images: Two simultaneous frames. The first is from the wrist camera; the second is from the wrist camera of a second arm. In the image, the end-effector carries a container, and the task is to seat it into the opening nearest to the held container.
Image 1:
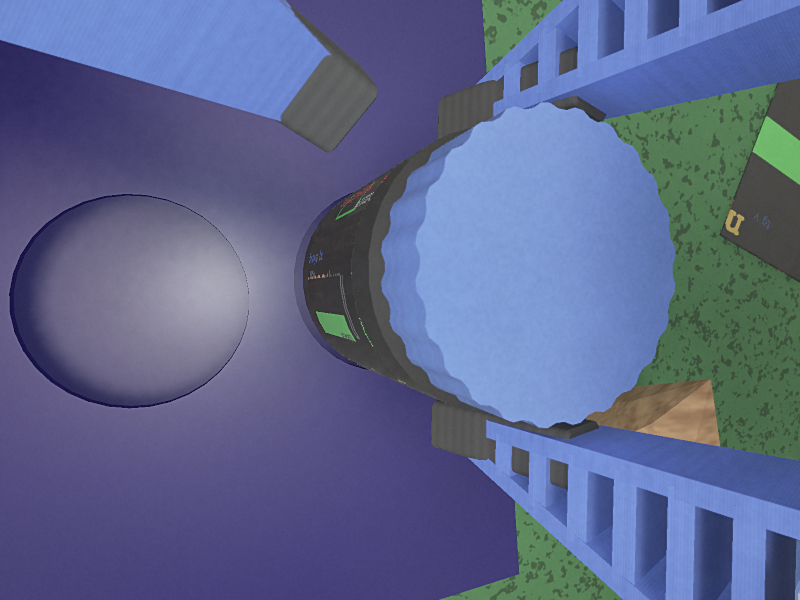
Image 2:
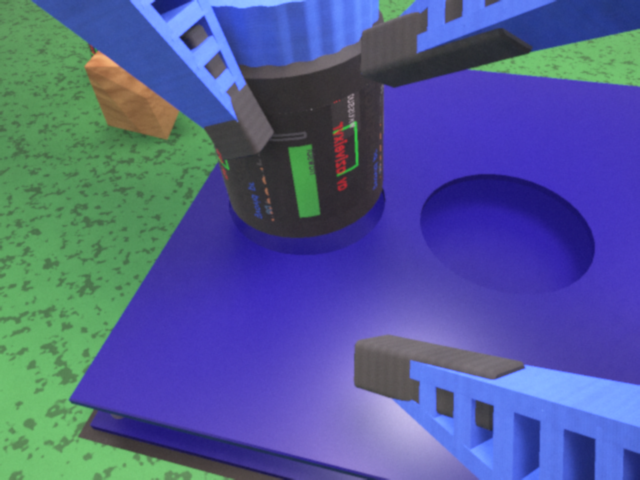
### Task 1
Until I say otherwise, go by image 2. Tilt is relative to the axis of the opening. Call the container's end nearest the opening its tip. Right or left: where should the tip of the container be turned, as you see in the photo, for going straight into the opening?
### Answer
left

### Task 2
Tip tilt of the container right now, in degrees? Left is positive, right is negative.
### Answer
-4°

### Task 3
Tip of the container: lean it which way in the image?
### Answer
Left
